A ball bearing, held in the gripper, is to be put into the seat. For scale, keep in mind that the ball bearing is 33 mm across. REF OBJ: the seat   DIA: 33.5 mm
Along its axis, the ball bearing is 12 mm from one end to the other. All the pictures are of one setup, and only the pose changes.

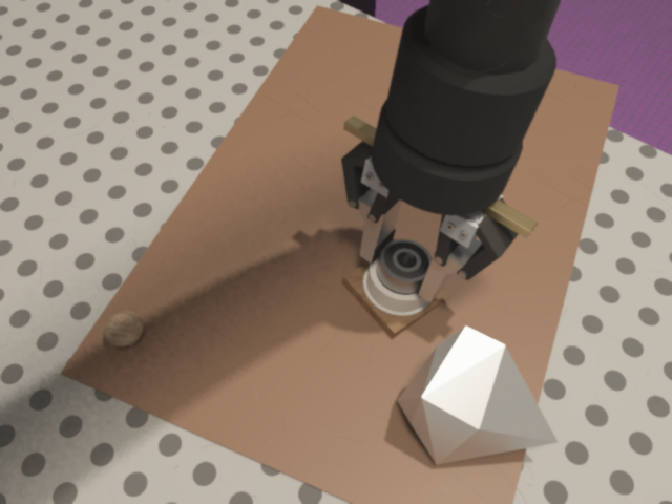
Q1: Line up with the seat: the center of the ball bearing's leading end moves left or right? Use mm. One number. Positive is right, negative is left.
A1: 0.0
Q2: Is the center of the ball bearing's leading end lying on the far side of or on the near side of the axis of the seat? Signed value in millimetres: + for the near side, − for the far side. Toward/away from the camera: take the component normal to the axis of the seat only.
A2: 0.0
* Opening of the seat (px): [402, 272]
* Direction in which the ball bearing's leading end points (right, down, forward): [-0.11, 0.61, 0.78]

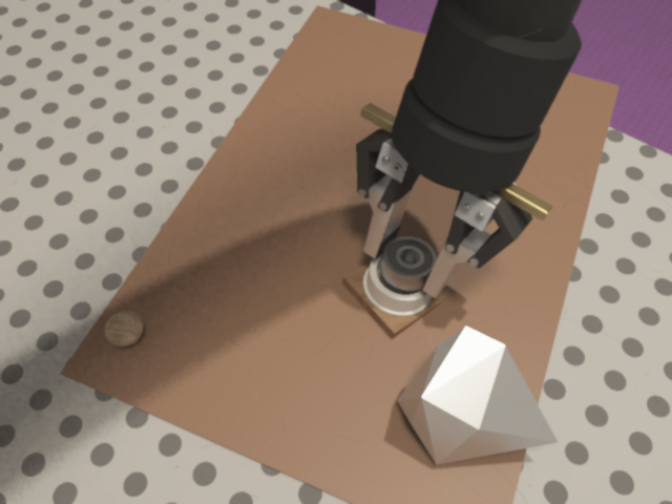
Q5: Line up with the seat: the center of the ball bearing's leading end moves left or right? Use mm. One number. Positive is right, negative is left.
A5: -1.9
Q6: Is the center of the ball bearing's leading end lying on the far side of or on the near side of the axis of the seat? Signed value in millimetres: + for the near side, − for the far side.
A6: -0.9
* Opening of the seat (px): [402, 272]
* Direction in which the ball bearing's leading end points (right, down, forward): [-0.07, 0.64, 0.77]
